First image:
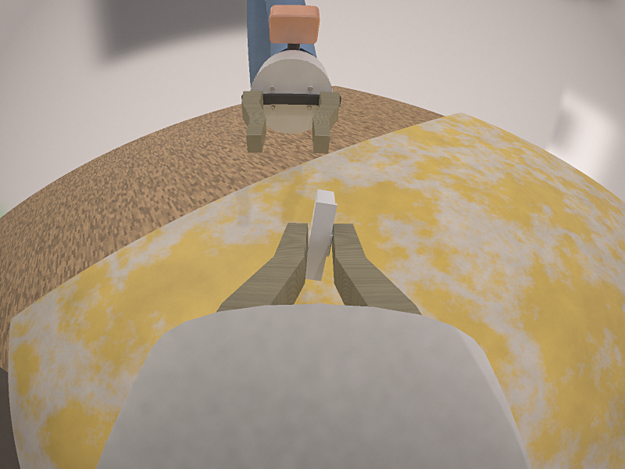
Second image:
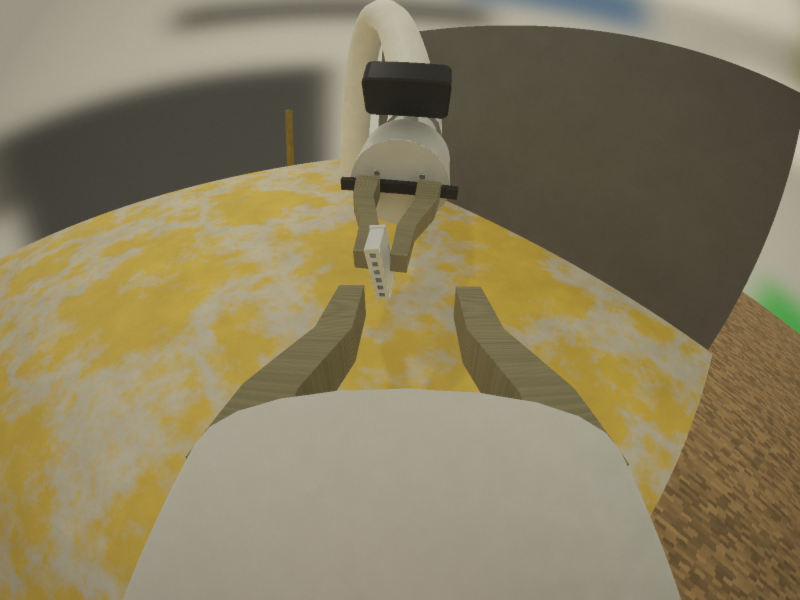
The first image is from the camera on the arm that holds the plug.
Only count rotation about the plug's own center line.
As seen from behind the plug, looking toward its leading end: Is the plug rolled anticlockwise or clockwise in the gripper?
Clockwise
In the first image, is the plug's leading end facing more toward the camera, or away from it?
Away
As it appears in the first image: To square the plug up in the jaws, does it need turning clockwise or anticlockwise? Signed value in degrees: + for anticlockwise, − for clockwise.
9
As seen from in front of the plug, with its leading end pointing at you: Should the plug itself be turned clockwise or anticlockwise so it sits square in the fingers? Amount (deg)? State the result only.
Clockwise, 9 degrees
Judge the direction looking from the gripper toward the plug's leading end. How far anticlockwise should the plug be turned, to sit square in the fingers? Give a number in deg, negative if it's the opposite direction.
9
